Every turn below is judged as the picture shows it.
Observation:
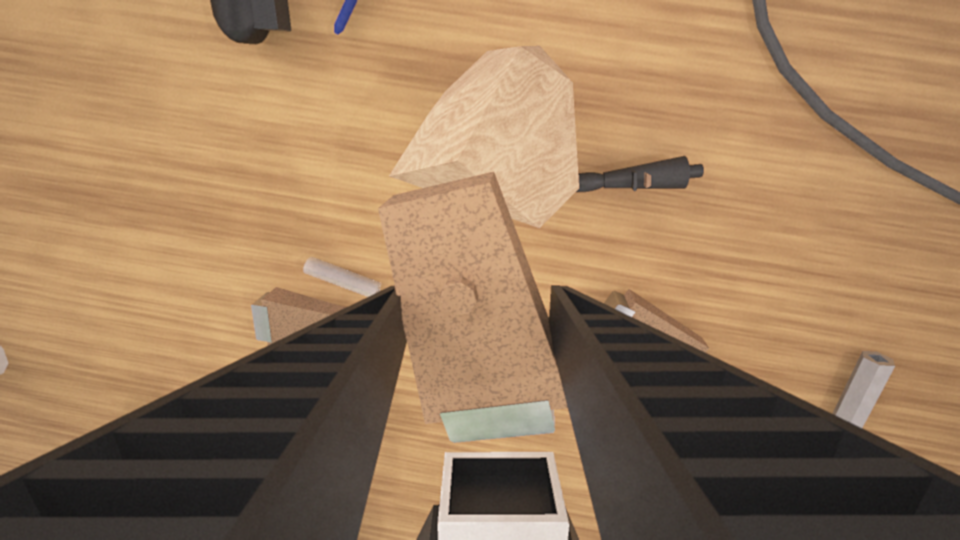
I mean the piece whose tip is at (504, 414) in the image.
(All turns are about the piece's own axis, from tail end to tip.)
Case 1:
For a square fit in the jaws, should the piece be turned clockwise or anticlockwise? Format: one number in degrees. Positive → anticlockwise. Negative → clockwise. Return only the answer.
7
